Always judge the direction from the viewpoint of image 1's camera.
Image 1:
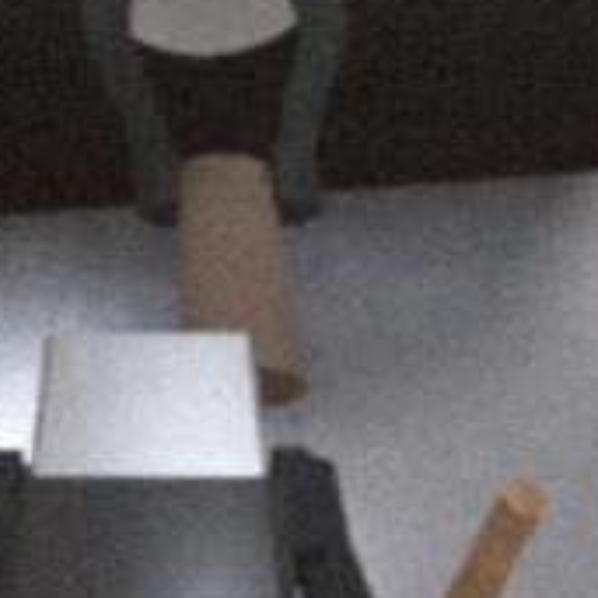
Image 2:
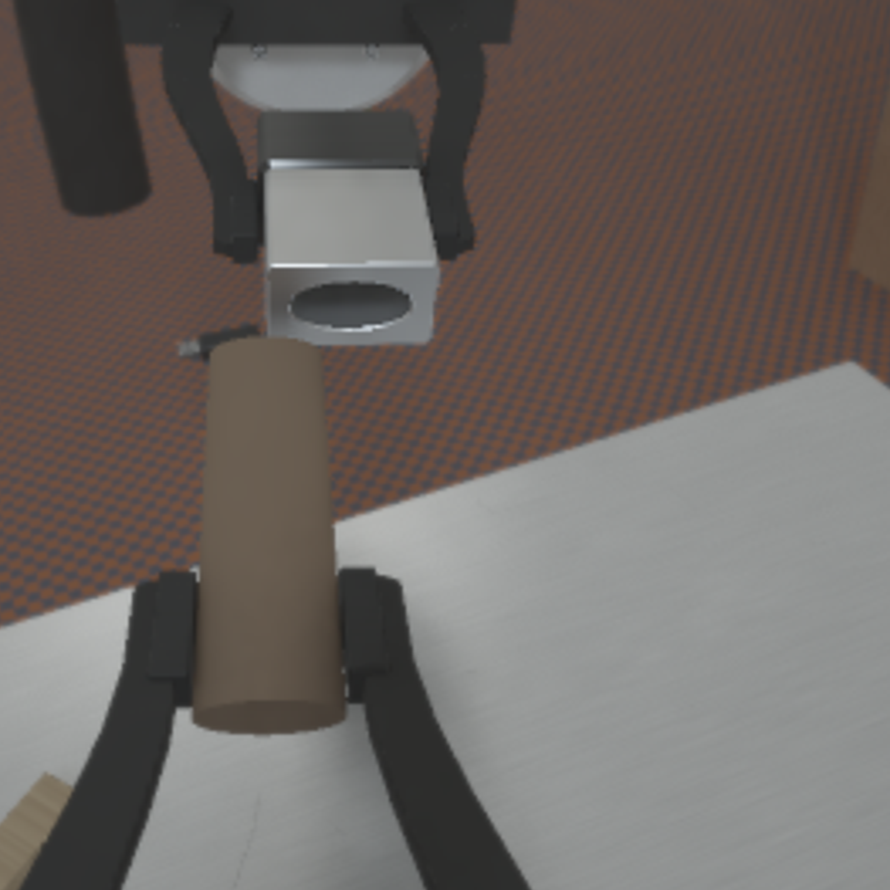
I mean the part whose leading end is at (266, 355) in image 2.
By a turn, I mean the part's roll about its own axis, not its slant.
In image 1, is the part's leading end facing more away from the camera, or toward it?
Toward
